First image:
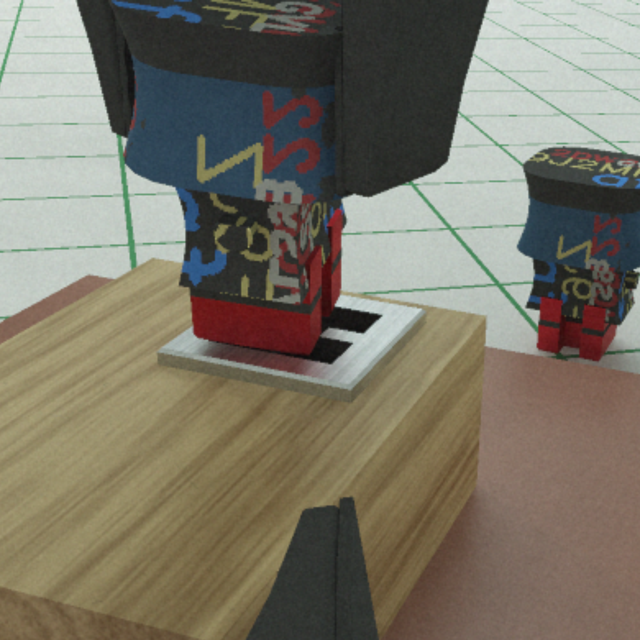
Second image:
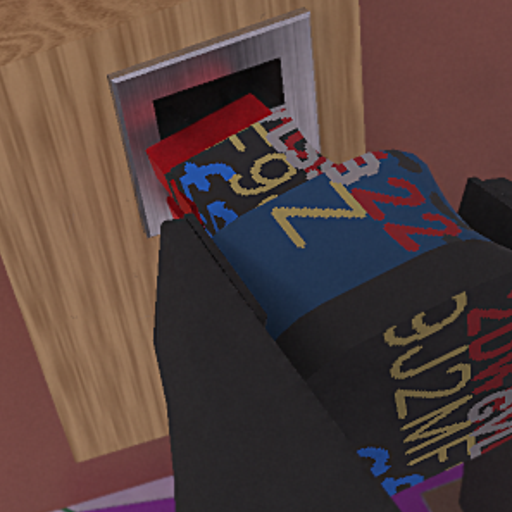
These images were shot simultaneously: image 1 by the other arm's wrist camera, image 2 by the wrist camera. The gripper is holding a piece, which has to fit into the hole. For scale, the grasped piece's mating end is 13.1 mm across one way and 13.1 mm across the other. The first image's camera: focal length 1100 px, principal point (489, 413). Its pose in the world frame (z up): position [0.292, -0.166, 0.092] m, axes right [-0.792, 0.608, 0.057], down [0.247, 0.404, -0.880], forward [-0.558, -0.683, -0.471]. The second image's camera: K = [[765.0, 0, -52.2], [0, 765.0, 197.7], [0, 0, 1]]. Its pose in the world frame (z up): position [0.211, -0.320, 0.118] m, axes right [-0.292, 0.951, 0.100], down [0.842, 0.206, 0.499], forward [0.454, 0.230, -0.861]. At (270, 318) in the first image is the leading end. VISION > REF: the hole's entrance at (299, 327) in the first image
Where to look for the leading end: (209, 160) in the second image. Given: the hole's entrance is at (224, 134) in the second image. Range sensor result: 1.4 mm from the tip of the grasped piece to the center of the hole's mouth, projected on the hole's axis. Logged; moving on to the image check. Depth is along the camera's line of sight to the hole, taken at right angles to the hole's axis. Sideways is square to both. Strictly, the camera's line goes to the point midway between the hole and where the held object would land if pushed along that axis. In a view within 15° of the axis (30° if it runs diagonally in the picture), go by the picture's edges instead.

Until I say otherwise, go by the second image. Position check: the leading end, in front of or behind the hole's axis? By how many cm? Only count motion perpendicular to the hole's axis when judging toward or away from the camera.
behind, 0.04 cm
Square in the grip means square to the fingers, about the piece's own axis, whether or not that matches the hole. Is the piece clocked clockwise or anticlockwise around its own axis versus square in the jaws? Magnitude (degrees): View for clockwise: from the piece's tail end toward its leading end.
anticlockwise, 22.6°
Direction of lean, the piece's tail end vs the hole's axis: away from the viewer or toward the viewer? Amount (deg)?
away, 8.7°
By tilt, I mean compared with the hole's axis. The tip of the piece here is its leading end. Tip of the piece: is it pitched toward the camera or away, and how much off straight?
Toward, 8.7°
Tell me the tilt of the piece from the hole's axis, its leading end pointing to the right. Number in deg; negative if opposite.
-0.8
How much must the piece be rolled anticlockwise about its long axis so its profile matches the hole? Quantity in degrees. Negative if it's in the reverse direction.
-9.6
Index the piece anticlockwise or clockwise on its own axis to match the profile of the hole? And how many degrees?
clockwise, 9.6°
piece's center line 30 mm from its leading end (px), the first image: (262, 56)
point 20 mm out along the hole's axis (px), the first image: (294, 154)
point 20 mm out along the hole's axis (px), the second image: (310, 224)
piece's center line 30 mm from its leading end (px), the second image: (375, 343)
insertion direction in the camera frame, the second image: [-0.10, -0.50, 0.86]
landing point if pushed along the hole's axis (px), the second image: (204, 154)
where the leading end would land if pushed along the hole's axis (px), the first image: (270, 329)
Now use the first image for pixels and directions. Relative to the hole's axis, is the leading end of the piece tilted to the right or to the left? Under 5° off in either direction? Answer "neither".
neither
